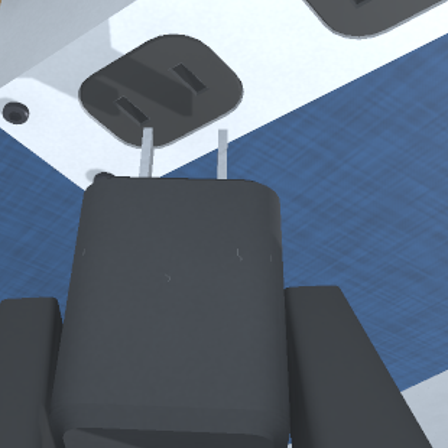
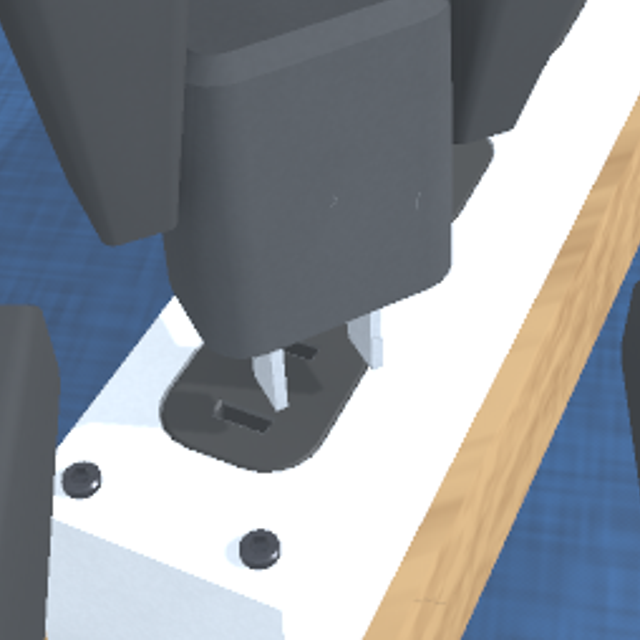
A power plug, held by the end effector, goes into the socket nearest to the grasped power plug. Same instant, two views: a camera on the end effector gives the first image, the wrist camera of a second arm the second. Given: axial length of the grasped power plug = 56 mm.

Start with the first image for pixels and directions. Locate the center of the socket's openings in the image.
[160, 96]

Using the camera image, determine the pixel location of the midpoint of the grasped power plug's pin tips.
[185, 139]

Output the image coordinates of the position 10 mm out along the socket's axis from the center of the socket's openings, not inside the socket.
[157, 138]

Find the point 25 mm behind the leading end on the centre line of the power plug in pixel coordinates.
[179, 258]

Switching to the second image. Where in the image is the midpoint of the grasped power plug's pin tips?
[319, 373]

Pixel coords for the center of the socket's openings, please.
[266, 379]

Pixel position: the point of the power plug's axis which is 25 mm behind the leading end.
[307, 216]

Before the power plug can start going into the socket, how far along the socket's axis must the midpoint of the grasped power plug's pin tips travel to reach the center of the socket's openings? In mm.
4.6 mm

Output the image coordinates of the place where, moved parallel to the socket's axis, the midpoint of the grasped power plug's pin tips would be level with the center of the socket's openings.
[320, 399]

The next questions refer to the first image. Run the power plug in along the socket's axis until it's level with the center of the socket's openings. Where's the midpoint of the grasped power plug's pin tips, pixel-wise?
[186, 120]

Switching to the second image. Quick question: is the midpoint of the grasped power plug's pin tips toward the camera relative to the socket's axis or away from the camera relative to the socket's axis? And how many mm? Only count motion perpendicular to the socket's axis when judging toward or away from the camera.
3.8 mm toward

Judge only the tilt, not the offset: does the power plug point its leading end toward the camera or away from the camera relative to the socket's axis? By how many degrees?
0.2 deg toward

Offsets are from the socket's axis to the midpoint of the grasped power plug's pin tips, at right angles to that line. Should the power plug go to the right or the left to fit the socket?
It should go to the left.

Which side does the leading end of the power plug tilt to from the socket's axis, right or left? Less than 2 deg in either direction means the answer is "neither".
neither

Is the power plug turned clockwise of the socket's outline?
Yes.

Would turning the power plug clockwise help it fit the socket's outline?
No.
